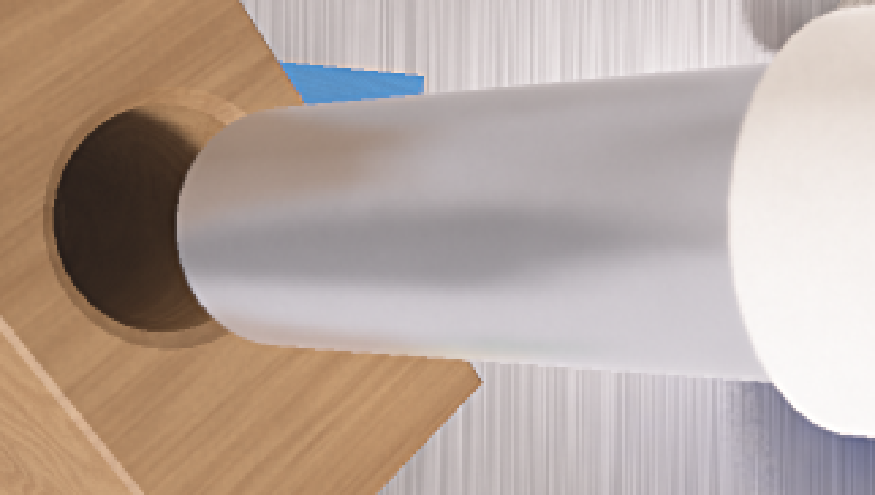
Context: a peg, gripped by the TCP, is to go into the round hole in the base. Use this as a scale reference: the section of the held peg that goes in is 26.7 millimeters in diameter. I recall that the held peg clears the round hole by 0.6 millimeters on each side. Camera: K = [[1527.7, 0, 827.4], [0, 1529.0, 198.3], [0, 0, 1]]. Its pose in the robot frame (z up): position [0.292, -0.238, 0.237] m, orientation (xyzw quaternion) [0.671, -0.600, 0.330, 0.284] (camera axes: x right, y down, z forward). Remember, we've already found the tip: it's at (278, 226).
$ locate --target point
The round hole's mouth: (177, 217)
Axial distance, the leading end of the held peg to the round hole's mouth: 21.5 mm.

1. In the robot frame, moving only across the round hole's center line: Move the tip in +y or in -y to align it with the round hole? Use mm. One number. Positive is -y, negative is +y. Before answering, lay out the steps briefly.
Move down in the image ≈ -1.2 mm, along [-0.99, -0.12, 0.00]
Move away from the camera ≈ -0.2 mm, along [0.12, -0.99, 0.00]
y: -1.2 × -0.12 + -0.2 × -0.99 = 0.3 mm
Answer: -0.3
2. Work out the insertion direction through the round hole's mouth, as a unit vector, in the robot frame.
[0.00, 0.00, -1.00]
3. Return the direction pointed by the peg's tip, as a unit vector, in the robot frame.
[0.00, 0.01, -1.00]
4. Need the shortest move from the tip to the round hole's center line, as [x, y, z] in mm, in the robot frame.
[1.1, 0.4, 0.0]
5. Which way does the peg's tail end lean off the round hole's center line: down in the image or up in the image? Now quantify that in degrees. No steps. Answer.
0°
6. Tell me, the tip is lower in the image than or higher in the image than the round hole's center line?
Lower
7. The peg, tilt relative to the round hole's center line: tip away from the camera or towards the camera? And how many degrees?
1° towards
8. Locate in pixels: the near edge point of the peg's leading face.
(184, 227)
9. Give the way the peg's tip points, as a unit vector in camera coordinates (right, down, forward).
[-0.79, 0.02, 0.61]
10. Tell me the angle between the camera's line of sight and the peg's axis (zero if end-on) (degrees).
33
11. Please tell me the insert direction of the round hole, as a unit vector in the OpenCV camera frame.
[-0.78, 0.01, 0.62]
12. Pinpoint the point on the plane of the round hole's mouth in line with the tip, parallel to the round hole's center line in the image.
(179, 227)
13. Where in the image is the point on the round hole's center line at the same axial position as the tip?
(276, 216)
